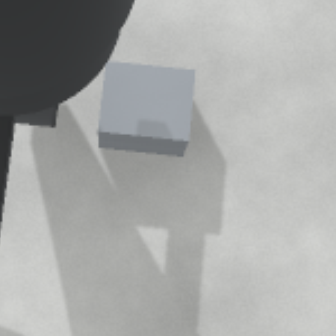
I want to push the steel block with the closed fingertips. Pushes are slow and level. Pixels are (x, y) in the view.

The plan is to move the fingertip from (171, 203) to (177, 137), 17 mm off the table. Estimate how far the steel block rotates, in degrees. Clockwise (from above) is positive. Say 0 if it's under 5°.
-23
